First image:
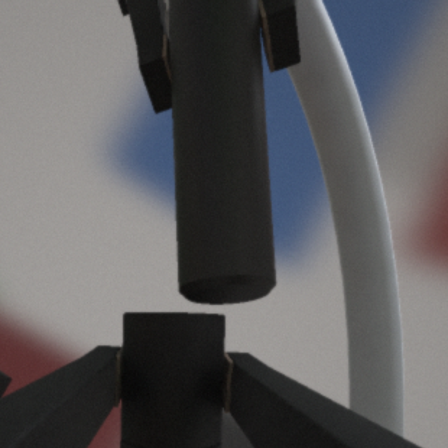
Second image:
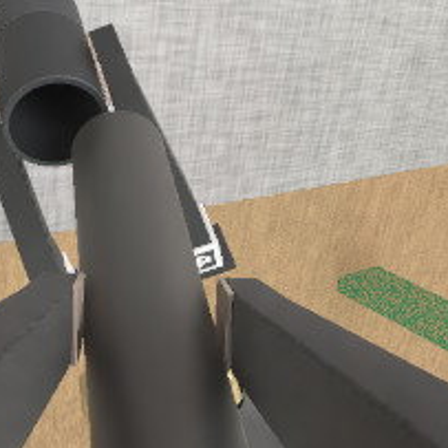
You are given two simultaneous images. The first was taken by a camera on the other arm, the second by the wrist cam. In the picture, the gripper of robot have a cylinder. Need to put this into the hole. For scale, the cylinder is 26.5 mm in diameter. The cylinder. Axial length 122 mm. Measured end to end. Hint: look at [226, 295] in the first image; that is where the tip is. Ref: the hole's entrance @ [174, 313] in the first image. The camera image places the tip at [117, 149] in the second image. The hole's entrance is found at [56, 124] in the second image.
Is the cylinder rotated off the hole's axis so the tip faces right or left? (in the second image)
right
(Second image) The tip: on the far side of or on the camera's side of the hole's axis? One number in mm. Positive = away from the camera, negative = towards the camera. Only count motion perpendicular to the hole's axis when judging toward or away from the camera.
10.2
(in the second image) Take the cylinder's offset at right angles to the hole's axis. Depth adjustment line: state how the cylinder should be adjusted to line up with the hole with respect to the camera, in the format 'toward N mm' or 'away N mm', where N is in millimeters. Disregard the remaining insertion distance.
toward 10.2 mm
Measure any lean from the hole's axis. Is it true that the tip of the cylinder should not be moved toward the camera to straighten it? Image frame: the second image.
No
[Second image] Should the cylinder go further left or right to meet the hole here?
left
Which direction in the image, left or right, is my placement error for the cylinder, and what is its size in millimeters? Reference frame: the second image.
Right, 15.1 mm
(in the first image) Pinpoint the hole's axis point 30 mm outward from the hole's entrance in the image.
[176, 213]
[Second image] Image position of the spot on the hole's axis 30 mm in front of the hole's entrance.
[70, 193]
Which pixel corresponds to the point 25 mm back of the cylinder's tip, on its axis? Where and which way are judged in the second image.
[125, 196]
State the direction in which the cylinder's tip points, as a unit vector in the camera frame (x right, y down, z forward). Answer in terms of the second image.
[-0.08, -0.61, 0.78]
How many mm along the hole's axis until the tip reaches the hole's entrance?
5.0 mm
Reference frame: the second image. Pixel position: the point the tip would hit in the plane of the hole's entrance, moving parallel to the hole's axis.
[114, 139]
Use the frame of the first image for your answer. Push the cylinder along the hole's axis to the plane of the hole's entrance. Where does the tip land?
[226, 313]
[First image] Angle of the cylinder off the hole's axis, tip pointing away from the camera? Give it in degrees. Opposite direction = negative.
-9
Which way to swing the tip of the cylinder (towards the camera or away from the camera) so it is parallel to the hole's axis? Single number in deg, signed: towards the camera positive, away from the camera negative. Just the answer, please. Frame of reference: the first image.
-9
